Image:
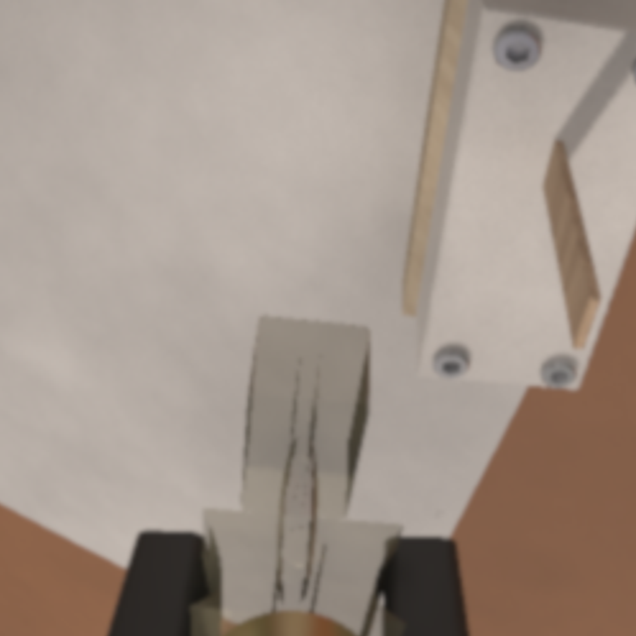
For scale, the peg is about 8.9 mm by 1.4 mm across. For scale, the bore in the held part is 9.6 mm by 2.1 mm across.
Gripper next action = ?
Turn the held part 4 deg counterclockwise, as seen from its rear end. Move the held part 33.2 mm right and 4.8 mm farther from the camera. Then guide it straight on.
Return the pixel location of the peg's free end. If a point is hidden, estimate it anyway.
(587, 325)
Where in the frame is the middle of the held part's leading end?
(306, 382)
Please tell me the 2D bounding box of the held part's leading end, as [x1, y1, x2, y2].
[249, 313, 371, 442]
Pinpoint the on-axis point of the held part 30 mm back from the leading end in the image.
(291, 619)
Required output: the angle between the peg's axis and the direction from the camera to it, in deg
44 deg
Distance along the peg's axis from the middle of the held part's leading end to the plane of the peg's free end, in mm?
12.1 mm
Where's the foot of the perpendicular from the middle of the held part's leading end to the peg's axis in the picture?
(601, 396)
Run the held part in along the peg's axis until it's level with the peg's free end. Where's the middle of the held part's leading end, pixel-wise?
(313, 310)
